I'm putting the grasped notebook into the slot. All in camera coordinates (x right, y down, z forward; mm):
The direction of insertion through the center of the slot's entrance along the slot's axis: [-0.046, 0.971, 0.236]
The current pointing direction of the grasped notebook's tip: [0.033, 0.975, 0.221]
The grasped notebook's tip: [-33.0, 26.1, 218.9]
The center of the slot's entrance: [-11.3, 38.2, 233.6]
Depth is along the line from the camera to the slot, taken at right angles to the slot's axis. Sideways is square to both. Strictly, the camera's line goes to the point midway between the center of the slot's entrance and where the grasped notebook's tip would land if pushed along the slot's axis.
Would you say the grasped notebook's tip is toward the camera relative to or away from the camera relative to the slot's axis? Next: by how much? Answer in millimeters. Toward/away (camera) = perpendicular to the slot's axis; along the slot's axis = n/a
Toward, 9.5 mm

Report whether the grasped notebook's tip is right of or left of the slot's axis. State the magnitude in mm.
Left, 23.2 mm

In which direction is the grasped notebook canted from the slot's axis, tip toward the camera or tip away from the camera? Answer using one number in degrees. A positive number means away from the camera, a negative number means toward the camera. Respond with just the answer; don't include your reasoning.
-1.3

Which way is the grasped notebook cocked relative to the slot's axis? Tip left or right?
Right
